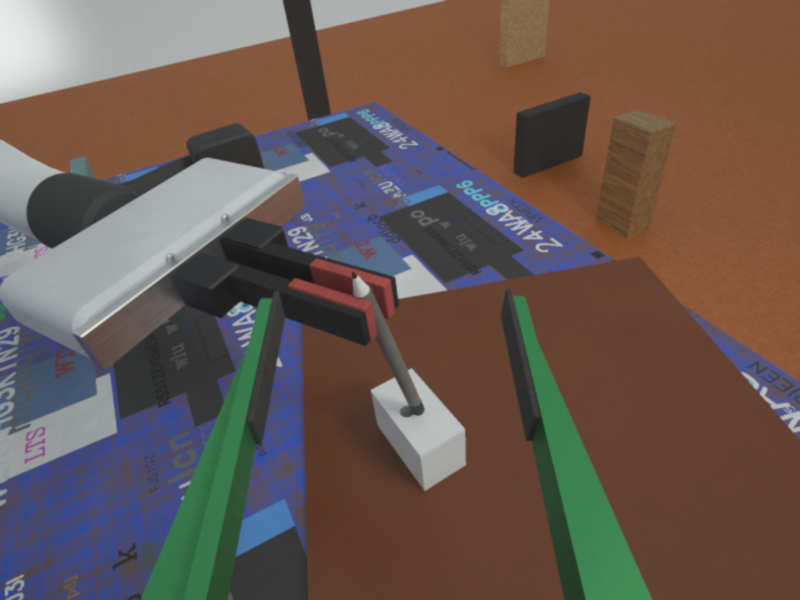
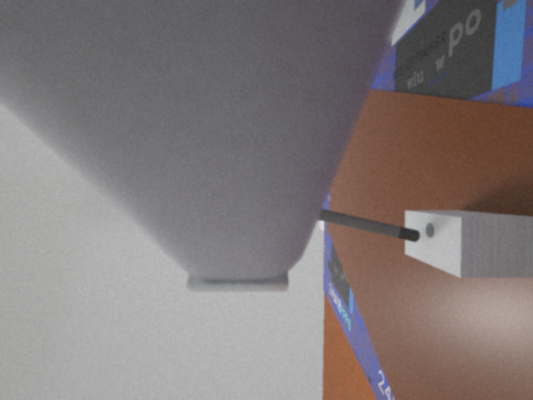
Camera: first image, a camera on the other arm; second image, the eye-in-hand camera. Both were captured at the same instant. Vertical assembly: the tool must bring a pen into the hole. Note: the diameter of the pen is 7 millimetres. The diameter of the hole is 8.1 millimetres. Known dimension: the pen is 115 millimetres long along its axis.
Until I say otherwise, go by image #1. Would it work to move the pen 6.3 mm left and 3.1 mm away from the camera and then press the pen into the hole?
Not yet. Tilt the pen's rear end 9.2° right and 10.0° away from the camera, pivoting on its leading end. Then make that move, and guide it straight in.

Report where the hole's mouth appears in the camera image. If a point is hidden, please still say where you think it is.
(407, 411)

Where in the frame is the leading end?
(418, 410)

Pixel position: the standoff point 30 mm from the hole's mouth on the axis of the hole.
(401, 374)

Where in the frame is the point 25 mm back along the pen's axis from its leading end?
(408, 388)

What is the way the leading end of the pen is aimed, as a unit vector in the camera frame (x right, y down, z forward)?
[0.24, 0.60, 0.77]

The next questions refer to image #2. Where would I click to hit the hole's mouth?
(429, 230)

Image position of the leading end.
(418, 236)

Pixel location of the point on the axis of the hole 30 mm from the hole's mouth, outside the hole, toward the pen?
(374, 230)

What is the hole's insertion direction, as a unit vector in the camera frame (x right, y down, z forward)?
[1.00, 0.00, 0.00]

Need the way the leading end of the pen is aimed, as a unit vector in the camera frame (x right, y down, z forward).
[0.97, 0.22, -0.08]

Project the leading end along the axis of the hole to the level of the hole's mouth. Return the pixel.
(424, 236)

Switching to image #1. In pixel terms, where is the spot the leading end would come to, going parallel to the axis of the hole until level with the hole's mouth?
(419, 414)
